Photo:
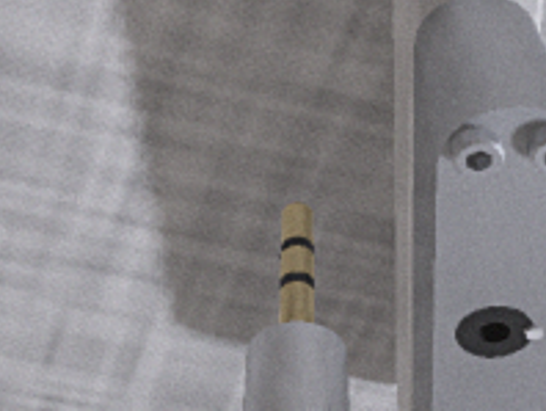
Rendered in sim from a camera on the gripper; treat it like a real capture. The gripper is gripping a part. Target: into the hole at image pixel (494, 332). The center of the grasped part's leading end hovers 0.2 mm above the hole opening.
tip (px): (297, 209)
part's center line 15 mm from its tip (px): (296, 367)
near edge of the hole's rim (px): (493, 321)
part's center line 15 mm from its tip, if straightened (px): (296, 367)

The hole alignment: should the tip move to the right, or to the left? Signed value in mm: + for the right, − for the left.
21.1

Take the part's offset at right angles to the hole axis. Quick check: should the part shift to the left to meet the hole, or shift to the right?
It should shift to the right.

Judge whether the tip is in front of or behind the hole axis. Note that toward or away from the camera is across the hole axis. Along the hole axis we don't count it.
in front
